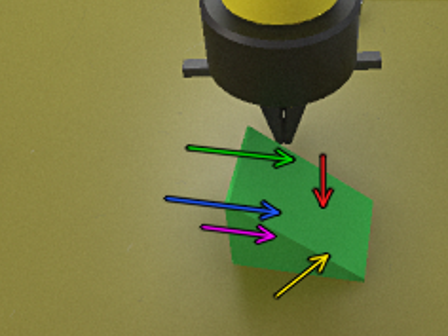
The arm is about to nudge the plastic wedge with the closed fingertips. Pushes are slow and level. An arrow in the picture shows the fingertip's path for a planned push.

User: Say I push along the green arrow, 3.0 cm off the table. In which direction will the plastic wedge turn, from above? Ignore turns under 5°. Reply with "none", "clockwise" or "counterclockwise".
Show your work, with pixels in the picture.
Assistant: The push goes from (188, 147) to (291, 159).
In the picture, it goes mostly right.
The center of mass is at (285, 211). Projected to the push's height, it's at (285, 195).
The push's line passes above the center of mass.
Pushing right, above the center of mass, turns it clockwise.
Answer: clockwise
